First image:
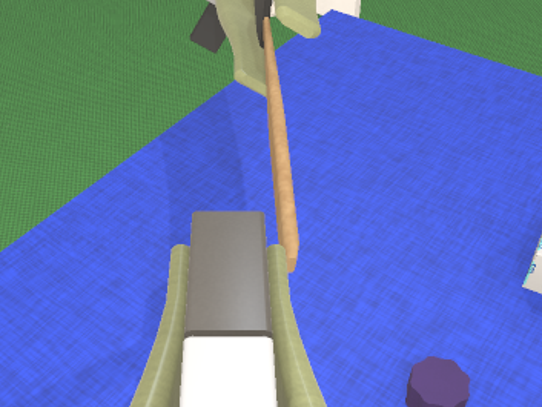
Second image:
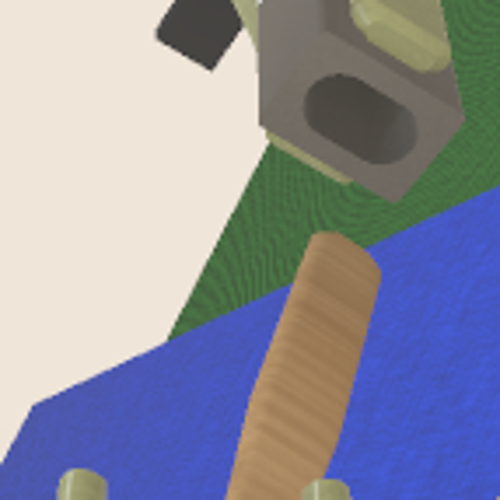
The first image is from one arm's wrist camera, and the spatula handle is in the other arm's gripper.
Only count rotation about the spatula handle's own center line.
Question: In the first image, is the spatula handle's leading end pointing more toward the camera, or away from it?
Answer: Toward
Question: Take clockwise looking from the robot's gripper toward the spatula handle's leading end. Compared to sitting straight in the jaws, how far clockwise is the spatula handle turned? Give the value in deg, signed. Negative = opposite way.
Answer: 29
